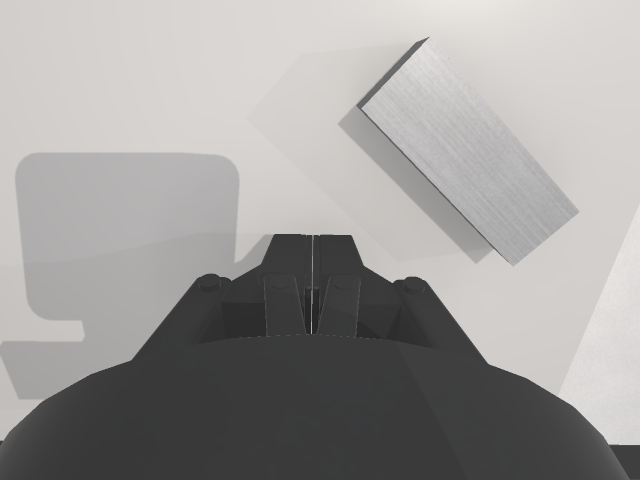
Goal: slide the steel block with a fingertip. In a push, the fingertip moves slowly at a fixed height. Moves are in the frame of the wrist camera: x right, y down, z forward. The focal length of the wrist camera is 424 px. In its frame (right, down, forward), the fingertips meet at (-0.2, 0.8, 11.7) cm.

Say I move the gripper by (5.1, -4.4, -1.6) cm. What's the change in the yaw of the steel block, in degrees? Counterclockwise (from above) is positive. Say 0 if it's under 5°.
-39

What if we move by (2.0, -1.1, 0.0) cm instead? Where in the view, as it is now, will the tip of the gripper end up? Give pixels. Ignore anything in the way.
(383, 227)

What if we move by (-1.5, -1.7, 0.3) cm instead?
(259, 205)

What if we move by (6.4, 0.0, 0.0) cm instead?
(543, 267)
